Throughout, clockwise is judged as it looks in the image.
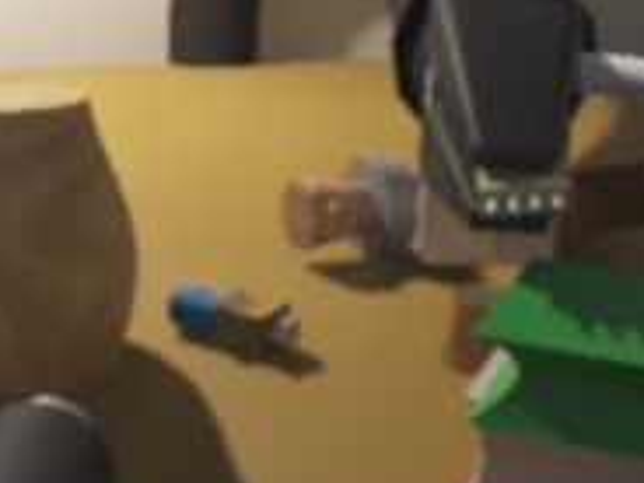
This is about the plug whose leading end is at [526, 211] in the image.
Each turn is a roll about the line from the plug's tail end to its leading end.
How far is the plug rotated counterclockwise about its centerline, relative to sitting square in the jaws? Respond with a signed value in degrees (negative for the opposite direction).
8.4
